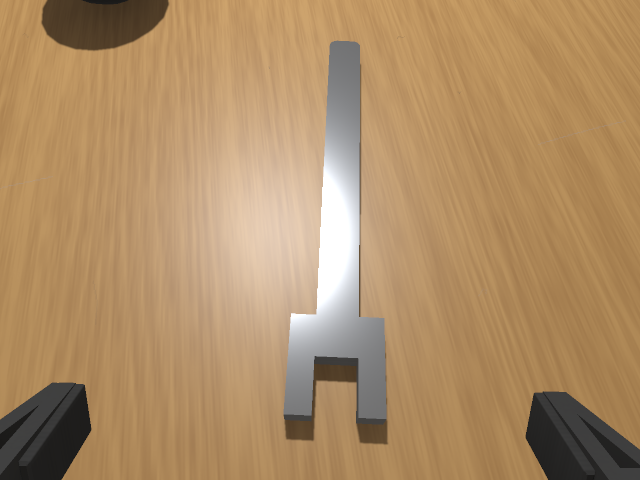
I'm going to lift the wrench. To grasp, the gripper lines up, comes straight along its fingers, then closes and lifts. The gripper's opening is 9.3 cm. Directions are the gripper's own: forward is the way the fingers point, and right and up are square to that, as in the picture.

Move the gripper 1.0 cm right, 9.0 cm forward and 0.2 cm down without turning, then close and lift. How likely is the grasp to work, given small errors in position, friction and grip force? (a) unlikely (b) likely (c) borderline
b

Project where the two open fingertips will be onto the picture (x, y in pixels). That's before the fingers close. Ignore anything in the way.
[216, 259] and [462, 264]

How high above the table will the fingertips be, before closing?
0.9 cm

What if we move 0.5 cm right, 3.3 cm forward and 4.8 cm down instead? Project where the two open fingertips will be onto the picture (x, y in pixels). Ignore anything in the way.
[171, 471] and [478, 476]

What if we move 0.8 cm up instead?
[84, 373] and [534, 381]

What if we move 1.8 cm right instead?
[173, 408] and [611, 415]
